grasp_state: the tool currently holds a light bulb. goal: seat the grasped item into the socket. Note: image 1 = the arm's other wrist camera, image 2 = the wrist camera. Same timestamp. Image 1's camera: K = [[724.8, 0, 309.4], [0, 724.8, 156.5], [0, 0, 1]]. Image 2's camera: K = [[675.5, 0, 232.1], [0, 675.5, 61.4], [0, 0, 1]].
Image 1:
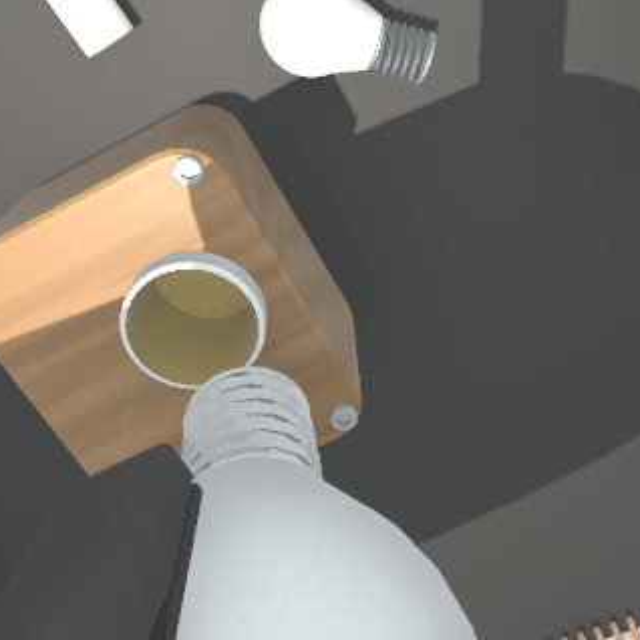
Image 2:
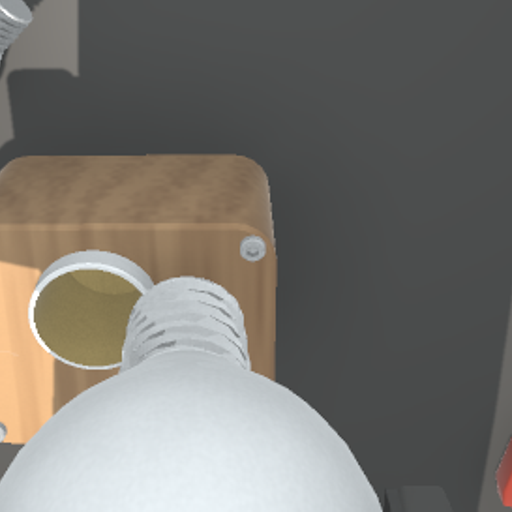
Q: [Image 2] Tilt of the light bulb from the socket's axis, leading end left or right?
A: left
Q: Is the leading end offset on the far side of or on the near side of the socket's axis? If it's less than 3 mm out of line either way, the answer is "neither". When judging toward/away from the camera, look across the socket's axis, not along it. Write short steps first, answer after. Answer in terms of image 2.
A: Image 2: leading end at [185, 326], socket at [92, 319]
Image 1: leading end at [247, 417], socket at [192, 328]
Let g be the gap along the axis, d the offset away from image 2's camera, and s the offset to the right in image 2
s ≈ 20.5 mm
In image 2 it looks -3.1 mm out along the axis: 0.65 g + 0.76 d - 0.07 s = -3.1
In image 1 it looks 15.5 mm across the axis (right is positive): -0.84 d + 0.55 s = 15.5
Solving: g = 3.3 mm, d = -5.0 mm
Final answer: near side
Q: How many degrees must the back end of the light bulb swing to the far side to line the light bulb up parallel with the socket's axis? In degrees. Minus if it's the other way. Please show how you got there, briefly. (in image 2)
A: If it were straight, the light bulb would be seen about 40° from end-on
It's seen about 34° from end-on
Its back end leans 40 - 34 = 6° to the near side, so its leading end points to the far side
Final answer: 6
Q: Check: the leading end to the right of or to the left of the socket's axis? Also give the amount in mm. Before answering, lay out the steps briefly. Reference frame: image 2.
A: Leading end at [185, 326], socket at [92, 319]
Gap along the axis ≈ 3.5 mm
Pushed straight in, it lands at [186, 315]
Its miss has a component of 92.0 px right
Scale that way ≈ 4.48 px/mm
Offset = 92.0 / 4.48 = 20.5 mm
Final answer: right, 20.5 mm
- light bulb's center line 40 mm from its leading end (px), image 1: [256, 593]
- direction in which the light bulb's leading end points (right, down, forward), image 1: [-0.12, -0.32, 0.94]
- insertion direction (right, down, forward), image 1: [0.00, -0.32, 0.95]
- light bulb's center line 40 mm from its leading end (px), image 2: [184, 476]
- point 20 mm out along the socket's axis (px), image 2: [72, 388]
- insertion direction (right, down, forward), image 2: [0.00, -0.32, 0.95]
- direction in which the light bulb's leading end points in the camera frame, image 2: [-0.06, -0.22, 0.97]
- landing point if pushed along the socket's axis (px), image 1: [248, 406]
